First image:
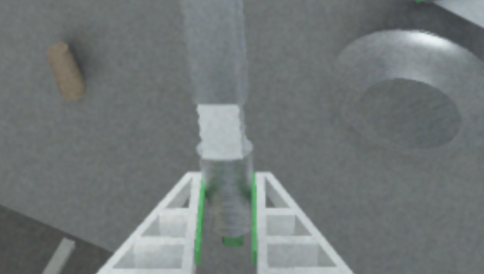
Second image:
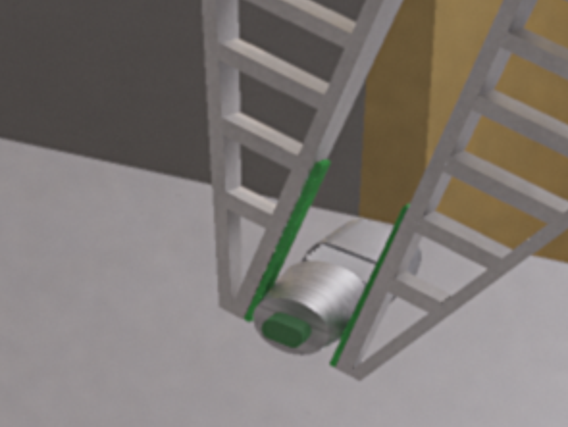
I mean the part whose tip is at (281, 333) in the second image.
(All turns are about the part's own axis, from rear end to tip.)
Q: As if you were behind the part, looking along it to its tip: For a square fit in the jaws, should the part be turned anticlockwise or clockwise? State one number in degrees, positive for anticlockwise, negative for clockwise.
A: 5
